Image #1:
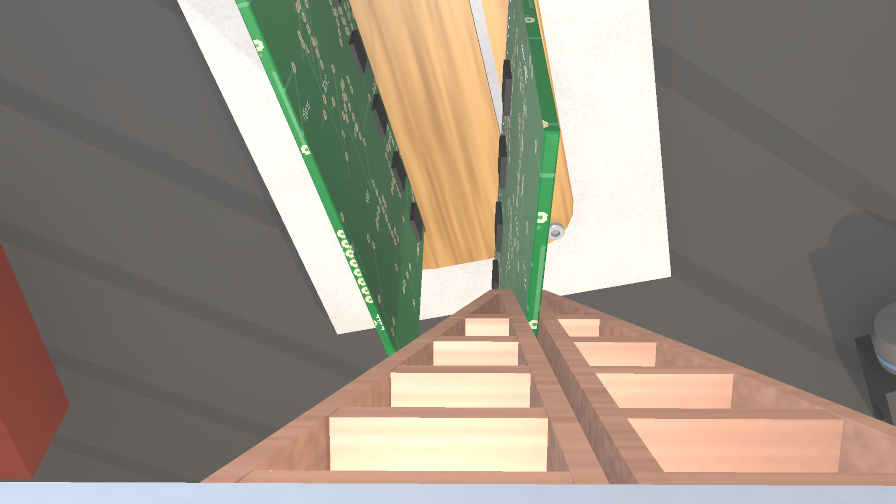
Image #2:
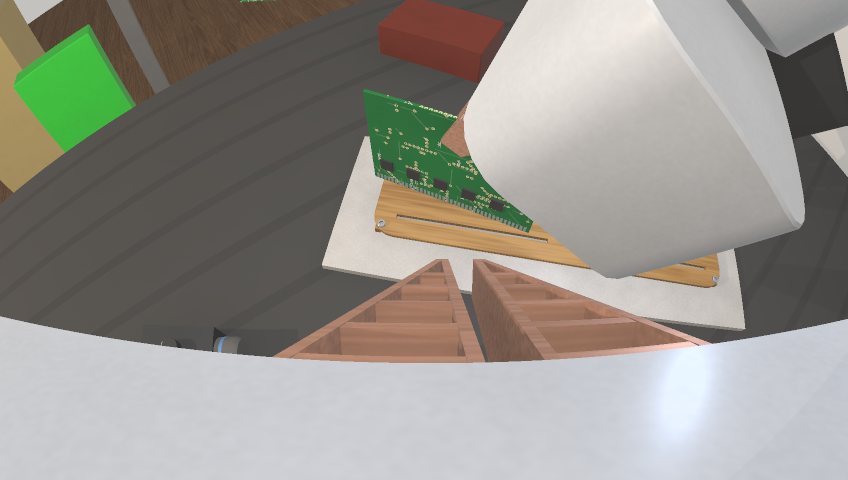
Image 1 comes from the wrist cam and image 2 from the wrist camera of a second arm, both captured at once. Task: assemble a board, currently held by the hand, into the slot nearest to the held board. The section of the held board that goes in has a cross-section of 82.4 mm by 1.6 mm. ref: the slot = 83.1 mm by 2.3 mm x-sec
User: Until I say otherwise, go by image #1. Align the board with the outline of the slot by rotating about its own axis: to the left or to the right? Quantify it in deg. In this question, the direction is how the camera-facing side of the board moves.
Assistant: Left, 14°
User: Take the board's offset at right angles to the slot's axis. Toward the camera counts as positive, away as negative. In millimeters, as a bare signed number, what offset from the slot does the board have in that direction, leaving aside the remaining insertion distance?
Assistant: -13.6
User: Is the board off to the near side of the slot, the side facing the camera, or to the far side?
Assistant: far
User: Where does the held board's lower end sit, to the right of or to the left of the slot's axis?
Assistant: Right
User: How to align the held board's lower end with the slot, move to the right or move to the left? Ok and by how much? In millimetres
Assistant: Left, 1.6 mm
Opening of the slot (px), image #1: (486, 50)
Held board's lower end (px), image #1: (503, 162)
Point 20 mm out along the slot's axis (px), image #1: (489, 97)
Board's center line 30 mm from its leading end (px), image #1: (512, 264)
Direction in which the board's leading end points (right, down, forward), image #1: [0.01, -0.64, 0.77]
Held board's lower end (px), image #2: (450, 202)
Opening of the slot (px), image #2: (472, 228)
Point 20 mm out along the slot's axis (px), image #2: (477, 207)
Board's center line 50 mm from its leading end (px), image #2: (456, 131)
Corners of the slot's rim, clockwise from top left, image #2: (399, 214), (545, 238), (545, 242), (398, 217)
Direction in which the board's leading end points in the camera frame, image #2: [0.00, 0.49, 0.87]
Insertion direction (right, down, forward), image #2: [-0.01, 0.48, 0.88]
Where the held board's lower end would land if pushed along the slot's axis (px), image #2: (447, 223)
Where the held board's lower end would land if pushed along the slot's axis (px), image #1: (499, 110)
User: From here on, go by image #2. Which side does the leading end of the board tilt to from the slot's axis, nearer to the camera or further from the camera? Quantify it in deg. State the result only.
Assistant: 0°
